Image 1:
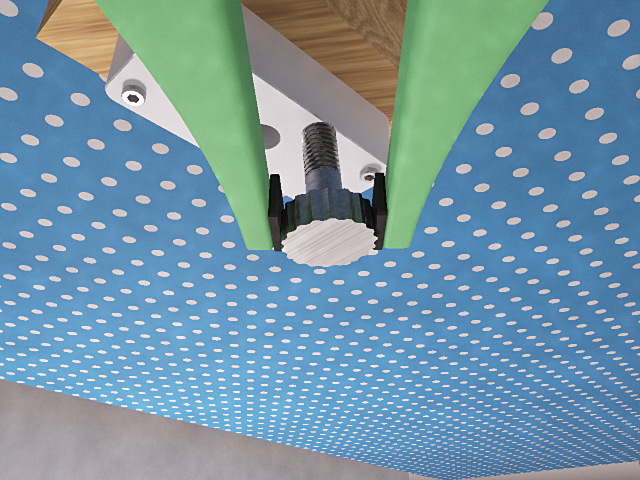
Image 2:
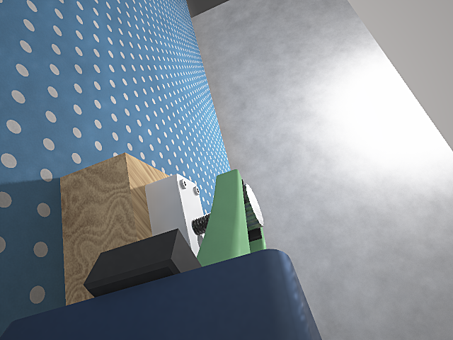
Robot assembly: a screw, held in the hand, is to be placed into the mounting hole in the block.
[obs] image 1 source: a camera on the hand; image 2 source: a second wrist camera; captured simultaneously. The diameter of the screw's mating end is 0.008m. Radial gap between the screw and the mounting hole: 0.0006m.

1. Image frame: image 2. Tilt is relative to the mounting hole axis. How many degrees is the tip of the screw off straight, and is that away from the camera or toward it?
3°, away from the camera
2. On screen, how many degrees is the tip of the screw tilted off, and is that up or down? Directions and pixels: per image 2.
3°, down
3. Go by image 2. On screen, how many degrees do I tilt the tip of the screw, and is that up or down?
3°, up
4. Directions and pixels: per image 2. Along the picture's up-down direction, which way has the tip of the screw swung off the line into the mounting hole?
Downward
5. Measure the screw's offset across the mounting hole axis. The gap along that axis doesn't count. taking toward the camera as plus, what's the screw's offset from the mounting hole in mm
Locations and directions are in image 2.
+12.9 mm
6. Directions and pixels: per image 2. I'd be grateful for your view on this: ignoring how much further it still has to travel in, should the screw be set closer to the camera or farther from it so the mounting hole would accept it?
farther
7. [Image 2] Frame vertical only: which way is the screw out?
Toward the top
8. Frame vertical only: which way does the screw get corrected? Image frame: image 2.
Toward the bottom
